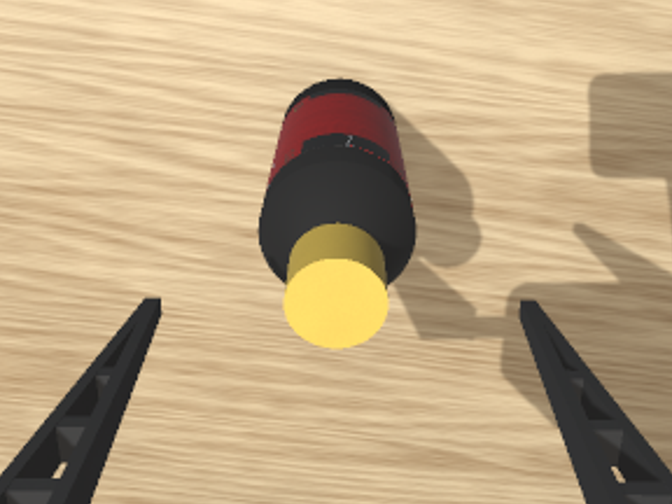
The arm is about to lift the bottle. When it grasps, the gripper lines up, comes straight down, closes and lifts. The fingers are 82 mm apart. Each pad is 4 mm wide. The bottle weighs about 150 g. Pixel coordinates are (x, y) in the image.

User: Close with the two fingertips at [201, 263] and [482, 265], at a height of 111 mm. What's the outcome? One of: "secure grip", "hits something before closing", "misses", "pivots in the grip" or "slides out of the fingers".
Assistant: secure grip
